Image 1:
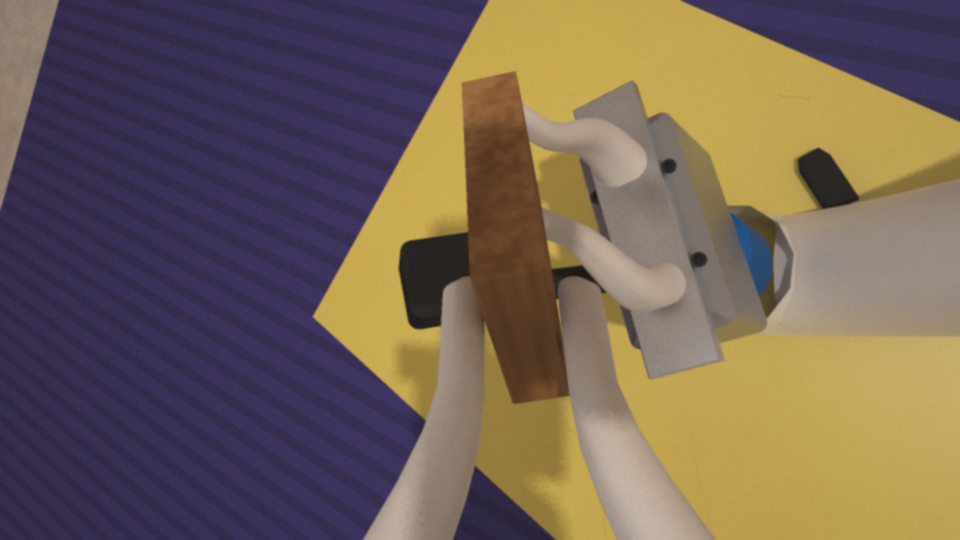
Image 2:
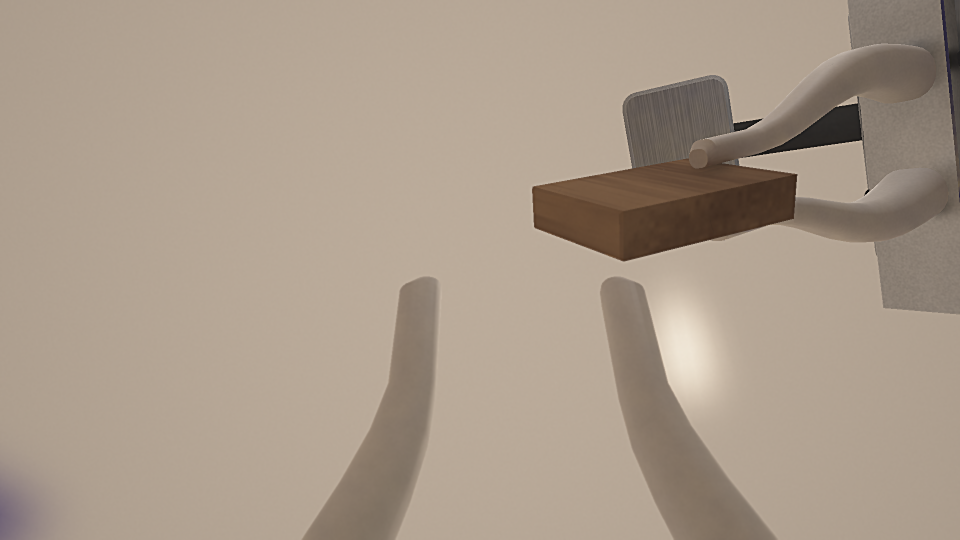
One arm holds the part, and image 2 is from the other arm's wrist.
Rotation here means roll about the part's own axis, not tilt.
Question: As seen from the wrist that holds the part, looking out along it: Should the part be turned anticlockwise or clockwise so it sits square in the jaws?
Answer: Clockwise
